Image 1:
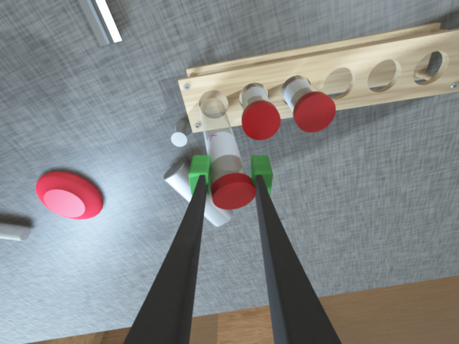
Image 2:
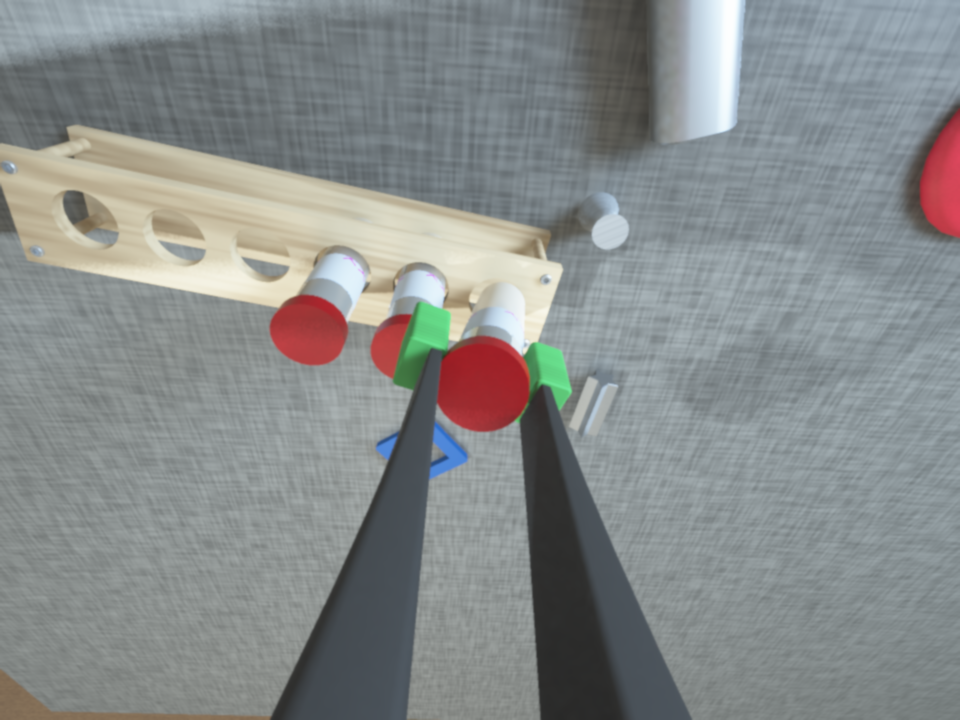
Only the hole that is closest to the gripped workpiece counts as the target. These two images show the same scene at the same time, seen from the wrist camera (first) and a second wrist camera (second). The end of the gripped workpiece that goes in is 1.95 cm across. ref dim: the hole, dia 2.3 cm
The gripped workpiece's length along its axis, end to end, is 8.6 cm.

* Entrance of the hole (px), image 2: (496, 303)
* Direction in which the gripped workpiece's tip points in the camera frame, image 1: [-0.19, -0.72, 0.67]
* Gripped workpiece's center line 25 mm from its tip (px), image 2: (497, 321)
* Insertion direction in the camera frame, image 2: [0.00, -0.58, 0.82]
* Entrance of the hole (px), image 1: (213, 104)

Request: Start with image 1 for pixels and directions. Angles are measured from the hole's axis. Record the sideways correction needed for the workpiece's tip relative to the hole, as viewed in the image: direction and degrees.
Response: Right, 13.1°

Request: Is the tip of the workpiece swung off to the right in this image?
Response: No.

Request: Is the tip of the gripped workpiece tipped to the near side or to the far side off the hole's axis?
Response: Near side
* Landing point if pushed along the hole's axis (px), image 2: (500, 300)
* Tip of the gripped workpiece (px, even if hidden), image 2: (501, 305)
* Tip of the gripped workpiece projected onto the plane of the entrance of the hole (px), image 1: (212, 107)
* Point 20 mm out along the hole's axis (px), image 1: (212, 114)

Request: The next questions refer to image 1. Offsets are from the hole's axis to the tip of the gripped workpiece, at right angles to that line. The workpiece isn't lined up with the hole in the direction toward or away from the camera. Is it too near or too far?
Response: Too far

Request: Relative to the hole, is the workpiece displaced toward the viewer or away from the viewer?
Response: Away from the viewer
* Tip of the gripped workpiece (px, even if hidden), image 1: (211, 108)
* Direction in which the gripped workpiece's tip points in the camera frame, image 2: [0.10, -0.34, 0.93]
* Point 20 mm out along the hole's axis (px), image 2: (497, 328)

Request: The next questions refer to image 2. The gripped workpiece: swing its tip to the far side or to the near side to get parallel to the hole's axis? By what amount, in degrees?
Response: 15.5° to the near side

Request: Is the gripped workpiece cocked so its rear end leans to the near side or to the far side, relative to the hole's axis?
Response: Near side

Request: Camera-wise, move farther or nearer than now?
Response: Farther

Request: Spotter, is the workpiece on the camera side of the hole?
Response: Yes

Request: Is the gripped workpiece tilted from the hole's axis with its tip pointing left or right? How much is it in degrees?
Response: 4.4° right

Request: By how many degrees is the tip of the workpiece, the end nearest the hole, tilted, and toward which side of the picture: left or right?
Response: 4.4° to the right
